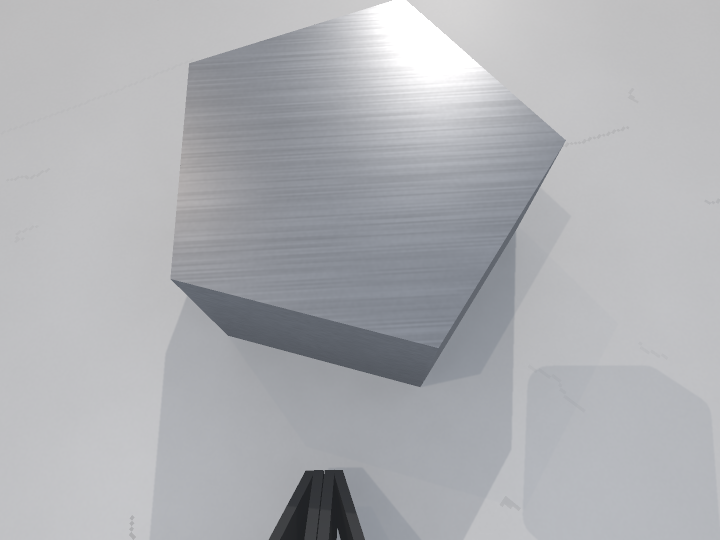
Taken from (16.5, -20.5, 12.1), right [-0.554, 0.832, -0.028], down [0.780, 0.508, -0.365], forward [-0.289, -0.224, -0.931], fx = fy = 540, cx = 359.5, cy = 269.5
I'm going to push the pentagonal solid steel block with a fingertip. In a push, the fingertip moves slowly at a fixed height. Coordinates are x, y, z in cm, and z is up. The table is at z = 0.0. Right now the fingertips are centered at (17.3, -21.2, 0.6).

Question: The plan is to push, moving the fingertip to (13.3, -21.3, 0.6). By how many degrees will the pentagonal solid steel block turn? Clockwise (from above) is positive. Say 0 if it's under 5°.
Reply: -18

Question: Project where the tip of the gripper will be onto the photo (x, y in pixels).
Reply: (427, 330)

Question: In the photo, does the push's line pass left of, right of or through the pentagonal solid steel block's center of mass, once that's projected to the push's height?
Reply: Right of it

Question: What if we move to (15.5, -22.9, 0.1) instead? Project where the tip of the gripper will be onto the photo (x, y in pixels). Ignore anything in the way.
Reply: (311, 374)

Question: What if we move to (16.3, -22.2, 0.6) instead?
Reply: (313, 422)
